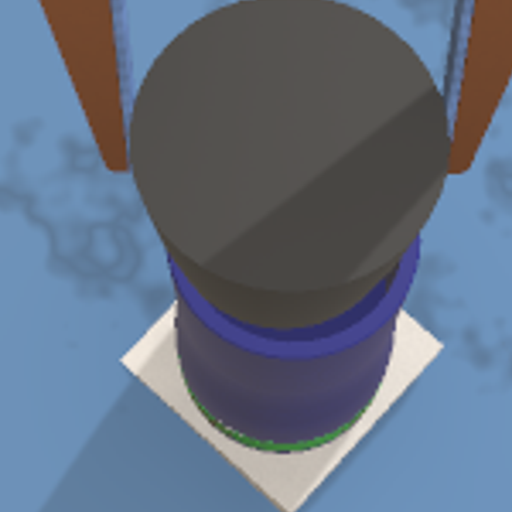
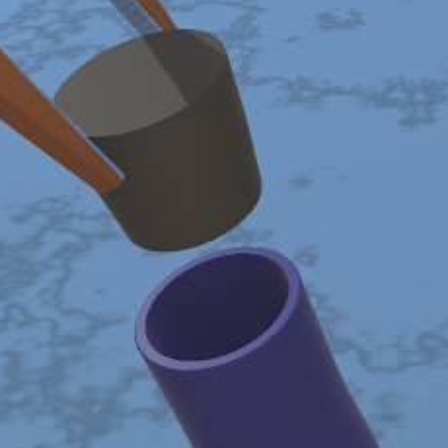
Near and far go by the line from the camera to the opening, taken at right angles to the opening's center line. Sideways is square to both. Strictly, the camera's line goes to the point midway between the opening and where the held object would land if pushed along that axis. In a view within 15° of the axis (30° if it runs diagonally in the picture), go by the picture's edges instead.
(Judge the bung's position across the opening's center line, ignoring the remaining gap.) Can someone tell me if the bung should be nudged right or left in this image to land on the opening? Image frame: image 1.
It should be nudged right.

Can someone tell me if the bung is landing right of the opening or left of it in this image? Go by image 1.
It's landing left of it.

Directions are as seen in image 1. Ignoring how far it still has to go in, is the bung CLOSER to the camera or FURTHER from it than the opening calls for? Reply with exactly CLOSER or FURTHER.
CLOSER

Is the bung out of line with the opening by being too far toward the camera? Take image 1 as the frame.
Yes

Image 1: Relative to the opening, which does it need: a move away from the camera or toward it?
away
